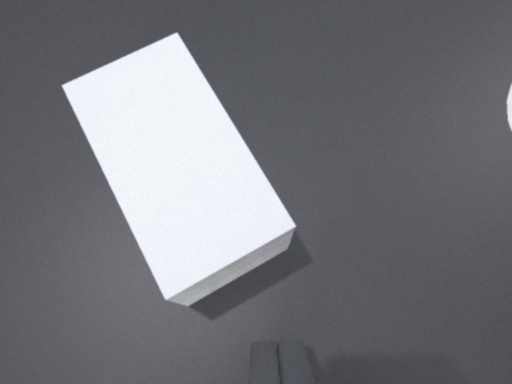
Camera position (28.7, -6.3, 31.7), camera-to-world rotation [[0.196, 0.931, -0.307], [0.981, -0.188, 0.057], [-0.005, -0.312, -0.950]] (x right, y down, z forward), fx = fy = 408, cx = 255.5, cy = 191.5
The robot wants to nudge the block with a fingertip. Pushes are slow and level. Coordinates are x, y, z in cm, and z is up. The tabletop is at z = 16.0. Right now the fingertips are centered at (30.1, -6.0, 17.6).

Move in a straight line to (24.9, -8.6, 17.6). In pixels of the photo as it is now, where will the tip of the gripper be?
(174, 227)

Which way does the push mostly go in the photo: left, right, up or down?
up

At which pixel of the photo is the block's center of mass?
(182, 173)

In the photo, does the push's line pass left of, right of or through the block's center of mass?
Left of it

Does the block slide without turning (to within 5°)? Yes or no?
No

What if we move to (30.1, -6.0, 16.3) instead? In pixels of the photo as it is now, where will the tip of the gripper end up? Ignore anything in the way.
(275, 364)
